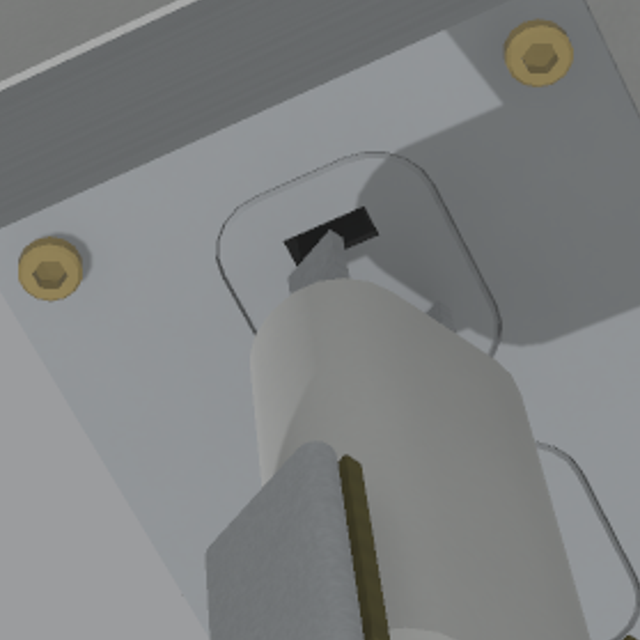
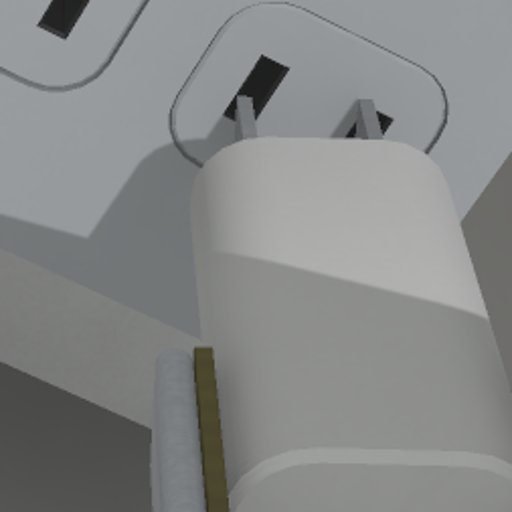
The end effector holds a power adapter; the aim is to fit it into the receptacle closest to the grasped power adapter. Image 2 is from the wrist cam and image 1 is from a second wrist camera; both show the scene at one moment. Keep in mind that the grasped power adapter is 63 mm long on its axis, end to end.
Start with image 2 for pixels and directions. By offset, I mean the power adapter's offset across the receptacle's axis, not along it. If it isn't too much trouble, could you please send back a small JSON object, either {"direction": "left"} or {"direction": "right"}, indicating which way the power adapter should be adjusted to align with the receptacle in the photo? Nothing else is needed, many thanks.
{"direction": "right"}
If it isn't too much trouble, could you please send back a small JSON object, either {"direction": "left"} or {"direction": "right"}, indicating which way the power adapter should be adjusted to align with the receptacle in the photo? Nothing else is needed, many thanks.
{"direction": "right"}
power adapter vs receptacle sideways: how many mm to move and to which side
1 mm, right
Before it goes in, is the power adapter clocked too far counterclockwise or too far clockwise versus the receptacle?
counterclockwise
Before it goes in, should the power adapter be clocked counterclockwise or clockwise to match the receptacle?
clockwise
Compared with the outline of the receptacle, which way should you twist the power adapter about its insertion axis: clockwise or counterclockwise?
Twist it clockwise.
